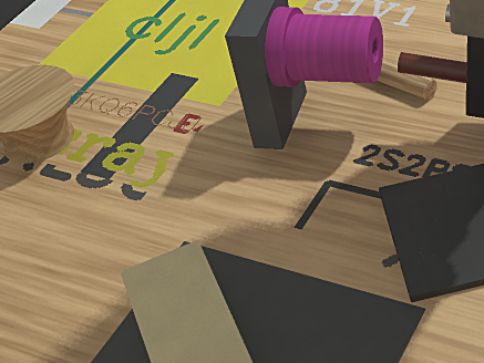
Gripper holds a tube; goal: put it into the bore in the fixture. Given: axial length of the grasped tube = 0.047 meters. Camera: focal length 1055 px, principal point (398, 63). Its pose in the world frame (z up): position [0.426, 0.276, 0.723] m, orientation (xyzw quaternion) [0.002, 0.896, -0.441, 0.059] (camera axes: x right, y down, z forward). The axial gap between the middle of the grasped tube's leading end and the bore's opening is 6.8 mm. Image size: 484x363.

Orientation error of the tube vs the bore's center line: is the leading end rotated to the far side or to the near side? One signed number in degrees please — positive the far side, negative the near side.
-2
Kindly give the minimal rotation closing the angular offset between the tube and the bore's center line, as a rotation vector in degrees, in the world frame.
[1, 6, 3]
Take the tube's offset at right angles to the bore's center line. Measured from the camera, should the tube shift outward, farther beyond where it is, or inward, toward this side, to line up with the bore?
Inward
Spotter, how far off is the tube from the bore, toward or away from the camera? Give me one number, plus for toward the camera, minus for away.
-3 mm
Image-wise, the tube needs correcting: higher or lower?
Higher
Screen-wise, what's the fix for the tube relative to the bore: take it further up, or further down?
Take it further up on the screen.
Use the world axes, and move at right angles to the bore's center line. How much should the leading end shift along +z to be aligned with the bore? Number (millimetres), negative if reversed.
4
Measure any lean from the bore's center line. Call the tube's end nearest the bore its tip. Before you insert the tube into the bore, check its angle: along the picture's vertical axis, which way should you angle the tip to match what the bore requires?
Down
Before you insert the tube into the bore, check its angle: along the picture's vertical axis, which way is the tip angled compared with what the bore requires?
Up
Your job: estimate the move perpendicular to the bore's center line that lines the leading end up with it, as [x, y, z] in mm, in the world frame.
[0.0, 0.2, 4.4]
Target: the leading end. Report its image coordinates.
(399, 62)
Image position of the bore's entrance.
(375, 49)
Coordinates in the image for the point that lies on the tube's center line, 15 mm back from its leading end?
(449, 70)
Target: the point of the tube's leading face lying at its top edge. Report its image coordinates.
(401, 51)
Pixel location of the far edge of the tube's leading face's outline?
(401, 62)
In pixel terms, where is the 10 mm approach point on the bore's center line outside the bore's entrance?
(409, 51)
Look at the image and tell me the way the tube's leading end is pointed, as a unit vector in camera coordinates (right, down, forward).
[-0.97, -0.15, 0.19]
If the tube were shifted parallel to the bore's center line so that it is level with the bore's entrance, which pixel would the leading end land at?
(377, 61)
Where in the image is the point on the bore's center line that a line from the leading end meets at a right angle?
(398, 50)
